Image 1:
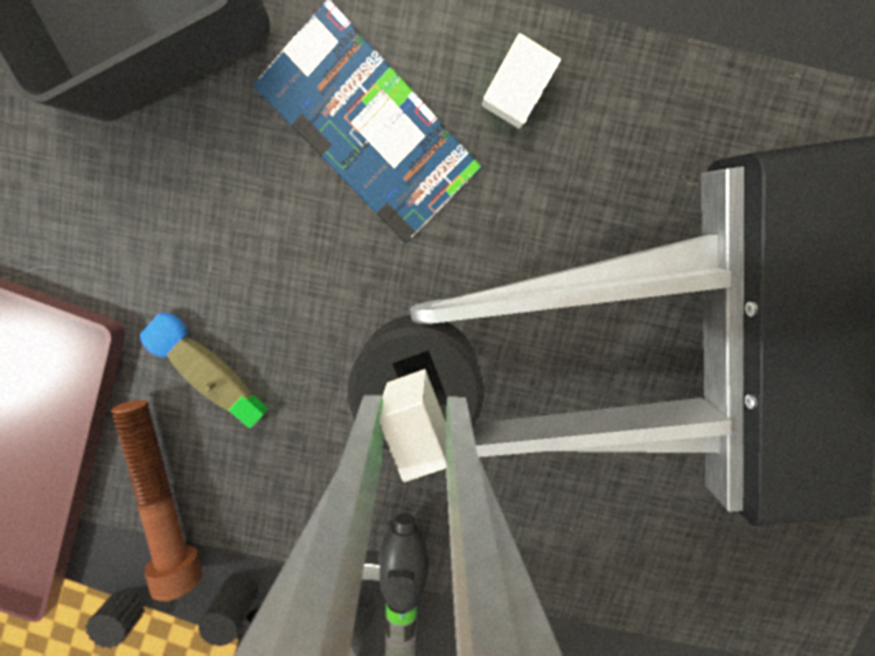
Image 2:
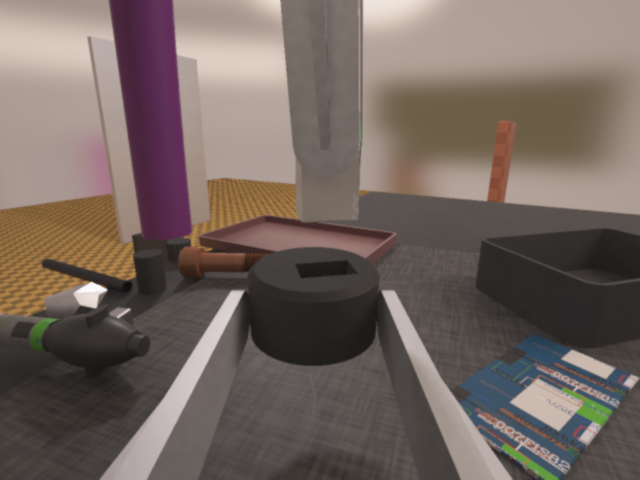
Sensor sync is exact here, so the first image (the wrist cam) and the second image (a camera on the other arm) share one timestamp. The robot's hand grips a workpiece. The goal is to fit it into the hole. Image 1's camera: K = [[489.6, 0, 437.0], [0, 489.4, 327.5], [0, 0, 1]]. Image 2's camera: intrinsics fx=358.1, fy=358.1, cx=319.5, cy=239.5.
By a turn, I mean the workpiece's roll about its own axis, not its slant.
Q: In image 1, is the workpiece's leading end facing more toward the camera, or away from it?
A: Away
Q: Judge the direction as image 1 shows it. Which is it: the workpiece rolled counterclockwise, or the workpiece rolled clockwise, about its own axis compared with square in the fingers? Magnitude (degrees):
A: Counterclockwise, 22°
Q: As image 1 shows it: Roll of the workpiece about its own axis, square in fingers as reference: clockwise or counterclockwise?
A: Counterclockwise
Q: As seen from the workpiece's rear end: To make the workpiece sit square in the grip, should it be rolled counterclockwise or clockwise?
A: Clockwise
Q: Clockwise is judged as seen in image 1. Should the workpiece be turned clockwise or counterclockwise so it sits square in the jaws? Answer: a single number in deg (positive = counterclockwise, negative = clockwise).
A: -22
